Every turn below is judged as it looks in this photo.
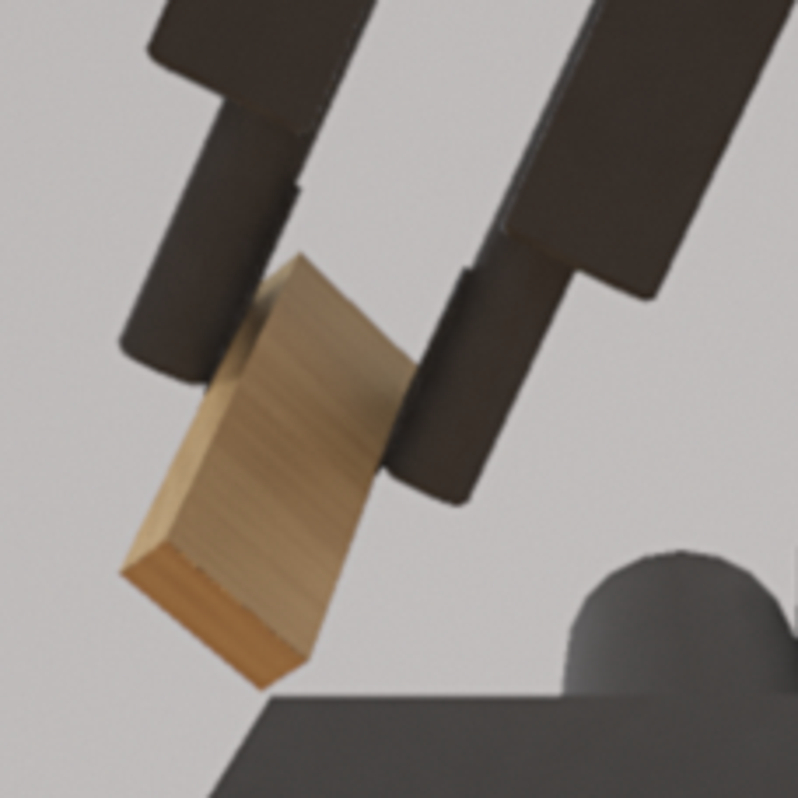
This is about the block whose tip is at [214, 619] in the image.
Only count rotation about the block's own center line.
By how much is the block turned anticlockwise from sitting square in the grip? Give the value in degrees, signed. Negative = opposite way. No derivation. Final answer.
-22.9
